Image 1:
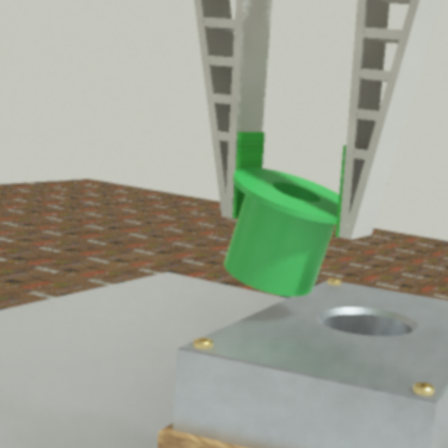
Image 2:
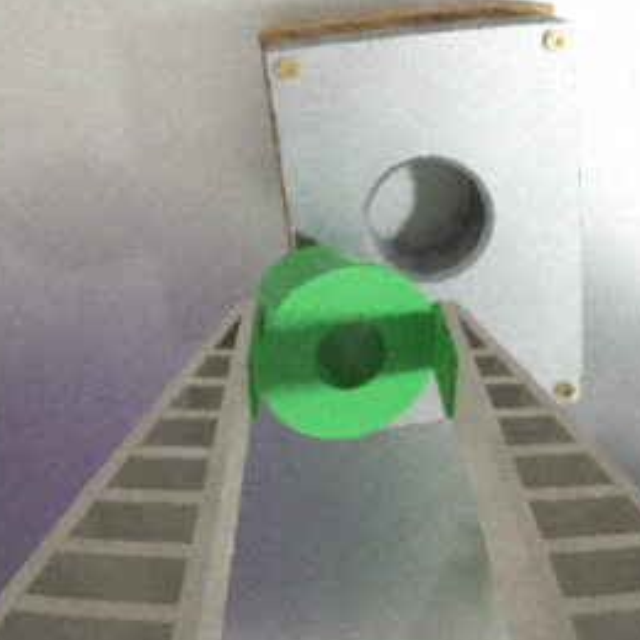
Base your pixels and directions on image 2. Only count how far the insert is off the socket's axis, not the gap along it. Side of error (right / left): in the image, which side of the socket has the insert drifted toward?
Left

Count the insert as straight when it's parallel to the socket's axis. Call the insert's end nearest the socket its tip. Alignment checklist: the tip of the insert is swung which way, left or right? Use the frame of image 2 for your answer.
left

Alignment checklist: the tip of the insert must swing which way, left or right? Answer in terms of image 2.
right

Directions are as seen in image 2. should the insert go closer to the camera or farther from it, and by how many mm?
closer to the camera, 11.7 mm
